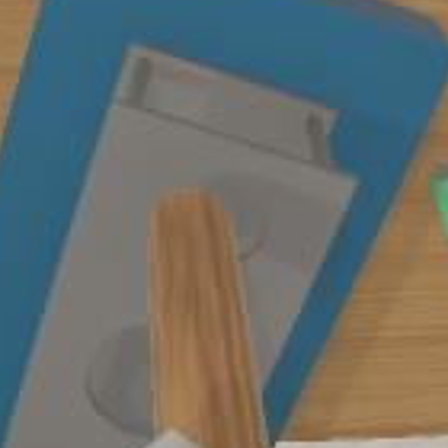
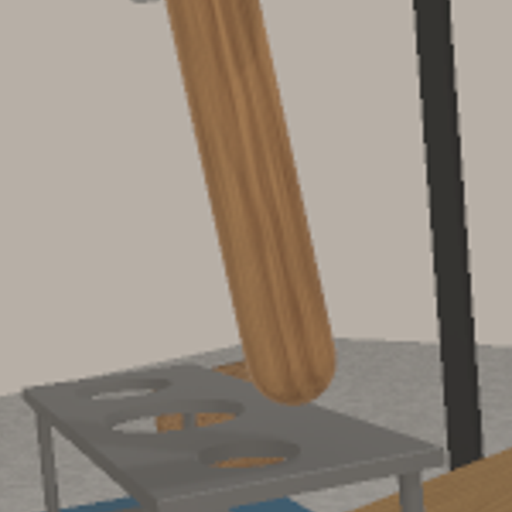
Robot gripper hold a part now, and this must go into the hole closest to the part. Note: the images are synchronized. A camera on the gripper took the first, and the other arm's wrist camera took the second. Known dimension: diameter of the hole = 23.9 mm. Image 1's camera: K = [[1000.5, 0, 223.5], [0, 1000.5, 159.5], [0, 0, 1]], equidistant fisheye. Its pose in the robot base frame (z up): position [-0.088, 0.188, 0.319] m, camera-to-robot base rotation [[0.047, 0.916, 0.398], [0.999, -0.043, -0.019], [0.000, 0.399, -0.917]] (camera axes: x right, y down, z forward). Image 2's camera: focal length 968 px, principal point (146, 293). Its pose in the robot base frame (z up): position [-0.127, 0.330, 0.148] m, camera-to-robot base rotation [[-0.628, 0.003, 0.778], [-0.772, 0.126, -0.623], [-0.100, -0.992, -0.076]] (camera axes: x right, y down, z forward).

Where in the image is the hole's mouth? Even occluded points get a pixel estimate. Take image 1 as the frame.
(220, 225)
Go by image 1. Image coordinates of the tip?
(187, 209)
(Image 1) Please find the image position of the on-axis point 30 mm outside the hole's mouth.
(220, 285)
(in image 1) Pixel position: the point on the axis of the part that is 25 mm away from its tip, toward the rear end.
(193, 268)
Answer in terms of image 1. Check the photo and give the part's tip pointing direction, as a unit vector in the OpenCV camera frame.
[-0.08, -0.48, 0.87]
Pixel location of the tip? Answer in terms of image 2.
(300, 403)
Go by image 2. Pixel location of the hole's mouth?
(248, 452)
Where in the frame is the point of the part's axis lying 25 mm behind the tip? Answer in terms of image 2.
(276, 292)
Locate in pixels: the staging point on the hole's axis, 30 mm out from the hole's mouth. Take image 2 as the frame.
(235, 320)
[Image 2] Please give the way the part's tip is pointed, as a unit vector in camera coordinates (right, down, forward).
[0.22, 0.97, 0.05]
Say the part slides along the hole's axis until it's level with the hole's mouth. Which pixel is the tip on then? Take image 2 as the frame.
(304, 451)
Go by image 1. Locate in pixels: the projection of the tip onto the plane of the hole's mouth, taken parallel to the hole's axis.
(188, 190)
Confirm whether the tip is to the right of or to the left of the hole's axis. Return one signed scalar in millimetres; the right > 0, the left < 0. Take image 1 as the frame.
-8
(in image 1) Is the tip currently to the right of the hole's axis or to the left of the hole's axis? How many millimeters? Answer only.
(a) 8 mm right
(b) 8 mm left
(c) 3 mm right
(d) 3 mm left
b
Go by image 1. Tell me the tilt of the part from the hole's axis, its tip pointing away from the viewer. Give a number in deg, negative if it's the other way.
-5.1
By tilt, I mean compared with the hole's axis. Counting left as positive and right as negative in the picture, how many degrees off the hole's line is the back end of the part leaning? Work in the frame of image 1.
-5.0°
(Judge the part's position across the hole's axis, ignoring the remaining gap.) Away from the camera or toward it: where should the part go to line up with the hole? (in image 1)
Away from it
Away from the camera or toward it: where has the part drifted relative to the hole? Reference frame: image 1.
Toward it
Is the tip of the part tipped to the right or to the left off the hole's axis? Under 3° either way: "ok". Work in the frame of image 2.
right
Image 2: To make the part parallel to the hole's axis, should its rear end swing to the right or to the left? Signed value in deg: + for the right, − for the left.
7.1
